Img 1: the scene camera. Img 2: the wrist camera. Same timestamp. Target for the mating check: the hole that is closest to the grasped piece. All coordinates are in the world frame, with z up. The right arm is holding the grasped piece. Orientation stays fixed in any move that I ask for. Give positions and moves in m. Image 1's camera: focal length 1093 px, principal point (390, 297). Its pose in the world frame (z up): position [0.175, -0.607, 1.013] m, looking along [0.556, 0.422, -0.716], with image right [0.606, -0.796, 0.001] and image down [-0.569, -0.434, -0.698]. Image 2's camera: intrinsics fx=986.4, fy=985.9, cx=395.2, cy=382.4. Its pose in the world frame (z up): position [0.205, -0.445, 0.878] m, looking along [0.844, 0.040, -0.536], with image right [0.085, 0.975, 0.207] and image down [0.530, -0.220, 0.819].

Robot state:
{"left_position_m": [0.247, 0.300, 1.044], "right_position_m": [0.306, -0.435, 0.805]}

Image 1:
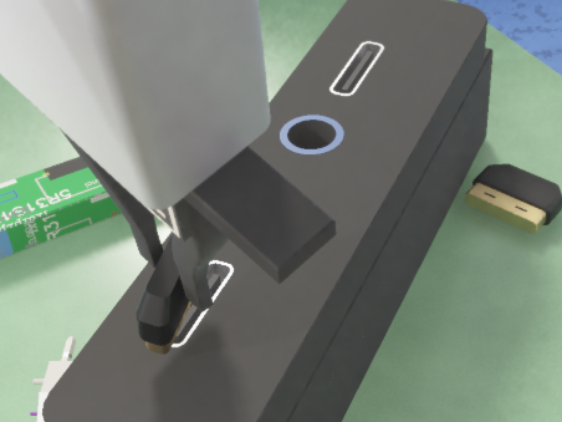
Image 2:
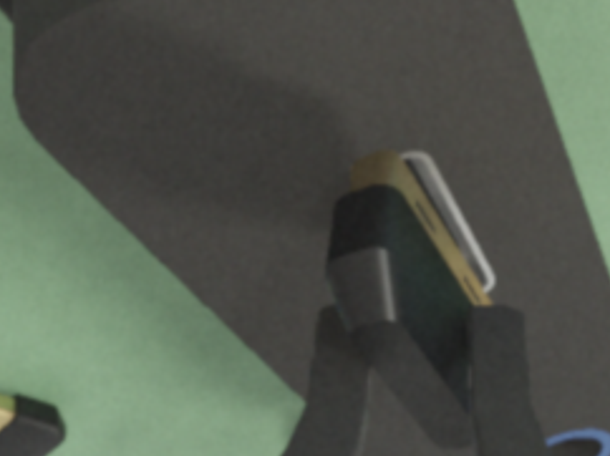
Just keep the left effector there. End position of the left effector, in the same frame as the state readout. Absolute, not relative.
[0.247, 0.300, 1.044]
